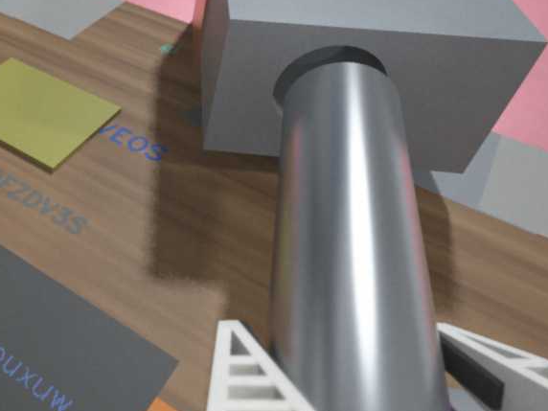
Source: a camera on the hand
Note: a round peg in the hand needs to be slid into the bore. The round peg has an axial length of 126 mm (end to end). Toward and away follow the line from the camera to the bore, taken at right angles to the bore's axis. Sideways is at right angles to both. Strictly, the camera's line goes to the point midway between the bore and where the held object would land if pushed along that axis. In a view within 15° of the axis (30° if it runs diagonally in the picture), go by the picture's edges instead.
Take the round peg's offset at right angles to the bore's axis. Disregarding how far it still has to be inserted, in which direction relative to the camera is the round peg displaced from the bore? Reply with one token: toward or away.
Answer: toward

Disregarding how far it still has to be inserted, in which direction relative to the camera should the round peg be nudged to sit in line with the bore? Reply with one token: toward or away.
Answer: away

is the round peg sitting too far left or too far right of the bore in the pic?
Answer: too far right

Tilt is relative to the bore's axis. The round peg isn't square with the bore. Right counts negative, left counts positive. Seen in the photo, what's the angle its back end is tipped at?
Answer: 8°

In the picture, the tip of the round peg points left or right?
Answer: right

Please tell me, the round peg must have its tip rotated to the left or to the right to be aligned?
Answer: To the left.
